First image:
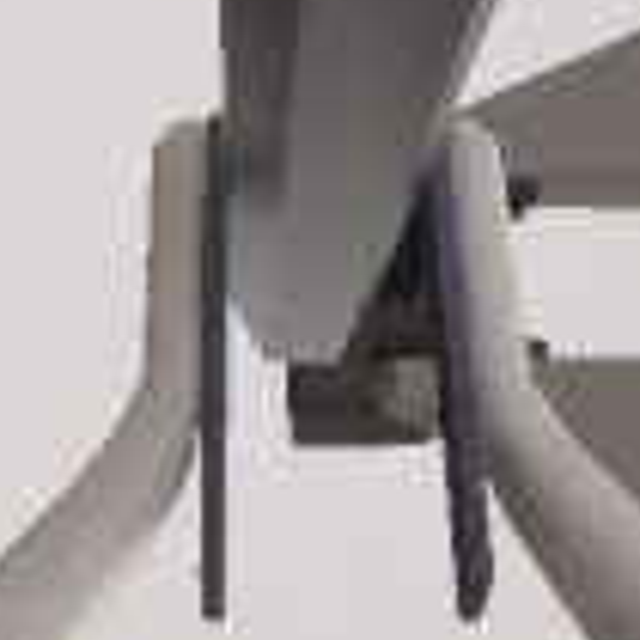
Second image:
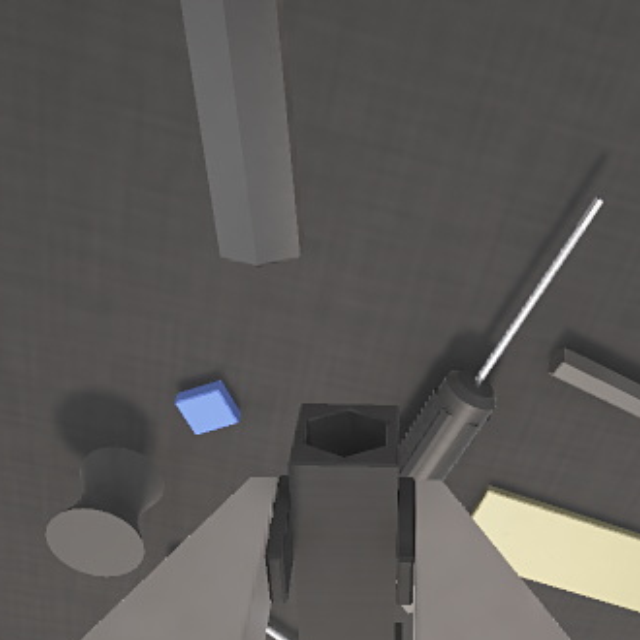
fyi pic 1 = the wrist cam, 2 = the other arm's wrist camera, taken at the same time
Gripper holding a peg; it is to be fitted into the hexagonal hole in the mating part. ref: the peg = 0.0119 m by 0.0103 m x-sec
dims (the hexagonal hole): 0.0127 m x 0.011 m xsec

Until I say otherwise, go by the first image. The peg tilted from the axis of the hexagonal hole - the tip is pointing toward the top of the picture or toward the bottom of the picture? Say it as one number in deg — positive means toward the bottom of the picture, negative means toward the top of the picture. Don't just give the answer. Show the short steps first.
Tip at (300, 300)
50 mm back along its center line: (339, 100)
If it were straight, that would be at (287, 65)
The difference has a component of 35.5 px toward the bottom of the picture
At about 18.39 px/mm, that's 35.5 / 18.39 = 1.9 mm
Its back end leans asin(1.9 / 50) = 2° that way, so its tip points toward the top of the picture
Answer: -2
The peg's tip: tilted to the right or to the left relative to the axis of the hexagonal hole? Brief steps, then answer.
Tip at (300, 300)
50 mm back along its center line: (339, 100)
If it were straight, that would be at (287, 65)
The difference has a component of 51.6 px to the right
At about 19.74 px/mm, that's 51.6 / 19.74 = 2.6 mm
Its back end leans asin(2.6 / 50) = 3° that way, so its tip points to the left
Answer: Left
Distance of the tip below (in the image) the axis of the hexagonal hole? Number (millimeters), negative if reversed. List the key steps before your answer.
Tip at (300, 300), hexagonal hole at (375, 247)
Gap along the axis ≈ 23.2 mm
Pushed straight in, it lands at (303, 357)
Its miss has a component of 109.3 px toward the bottom of the picture
Scale that way ≈ 9.96 px/mm
Offset = 109.3 / 9.96 = 11.0 mm
Answer: 11.0
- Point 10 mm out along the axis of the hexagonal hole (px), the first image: (379, 217)
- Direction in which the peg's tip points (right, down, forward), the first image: [0.00, 0.24, 0.97]
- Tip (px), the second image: (263, 250)
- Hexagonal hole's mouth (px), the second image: (346, 431)
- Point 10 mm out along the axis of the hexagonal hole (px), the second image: (345, 367)
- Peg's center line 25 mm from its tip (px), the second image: (238, 39)
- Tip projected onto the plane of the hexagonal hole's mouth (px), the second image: (275, 404)
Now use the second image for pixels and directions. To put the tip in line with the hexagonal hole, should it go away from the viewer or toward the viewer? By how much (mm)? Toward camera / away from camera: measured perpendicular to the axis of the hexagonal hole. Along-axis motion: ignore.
Toward, 8.5 mm
